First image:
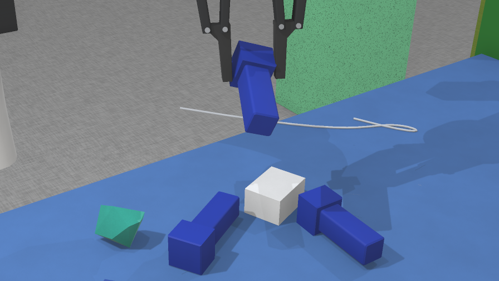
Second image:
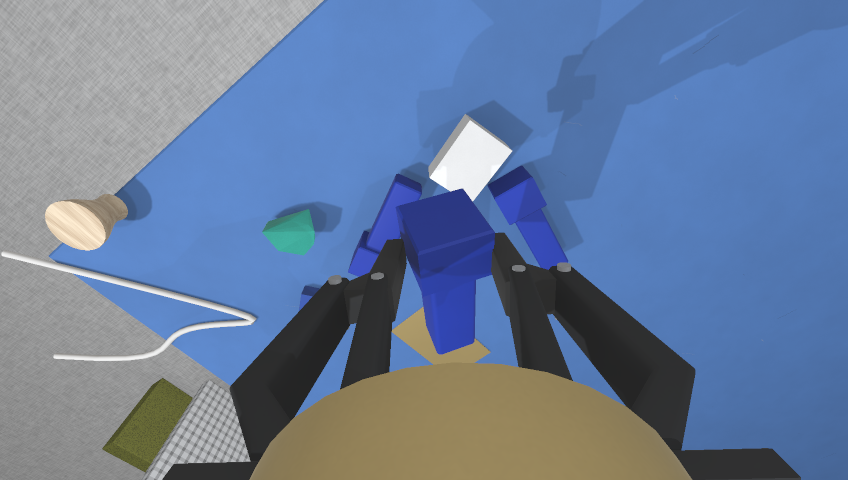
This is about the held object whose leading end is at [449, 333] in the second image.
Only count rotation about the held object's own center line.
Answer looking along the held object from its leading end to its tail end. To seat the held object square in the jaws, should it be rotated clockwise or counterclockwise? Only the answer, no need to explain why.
Counterclockwise

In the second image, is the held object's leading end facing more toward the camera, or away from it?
Away

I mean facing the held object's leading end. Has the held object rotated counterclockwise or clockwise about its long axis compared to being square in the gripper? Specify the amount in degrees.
19 degrees clockwise

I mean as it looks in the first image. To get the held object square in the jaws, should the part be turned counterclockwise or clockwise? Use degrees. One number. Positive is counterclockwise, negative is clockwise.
19

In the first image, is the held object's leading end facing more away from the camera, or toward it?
Toward

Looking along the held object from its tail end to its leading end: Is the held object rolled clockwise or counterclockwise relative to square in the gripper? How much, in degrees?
19 degrees counterclockwise
